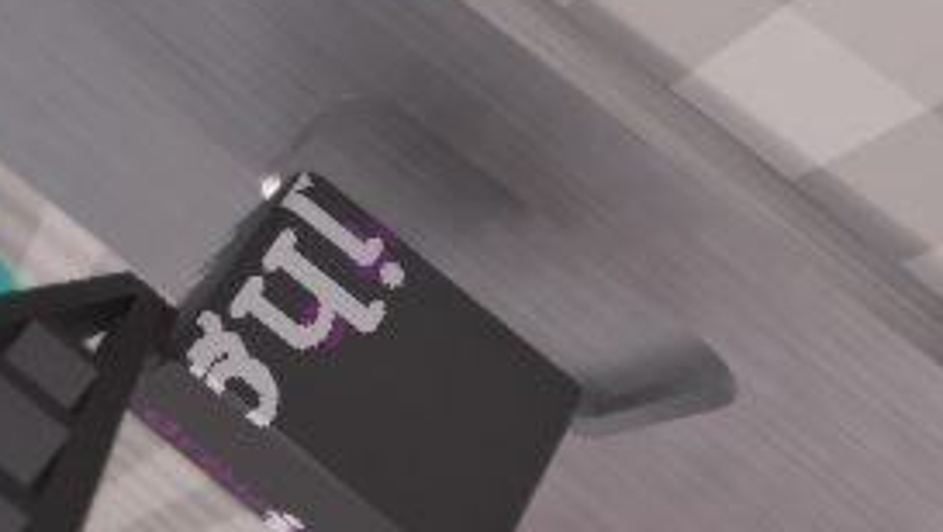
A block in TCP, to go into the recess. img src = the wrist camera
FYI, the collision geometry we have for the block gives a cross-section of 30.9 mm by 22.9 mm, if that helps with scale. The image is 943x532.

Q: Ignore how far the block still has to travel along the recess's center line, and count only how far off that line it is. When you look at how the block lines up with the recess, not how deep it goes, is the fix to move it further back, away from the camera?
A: No

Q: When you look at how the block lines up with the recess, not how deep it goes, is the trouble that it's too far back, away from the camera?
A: Yes

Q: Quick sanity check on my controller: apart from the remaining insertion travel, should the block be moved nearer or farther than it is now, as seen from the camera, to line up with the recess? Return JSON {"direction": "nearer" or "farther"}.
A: {"direction": "nearer"}

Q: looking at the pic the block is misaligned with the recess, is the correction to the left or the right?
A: to the right

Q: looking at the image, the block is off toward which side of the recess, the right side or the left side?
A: the left side

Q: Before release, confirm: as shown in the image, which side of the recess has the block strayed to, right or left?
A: Left
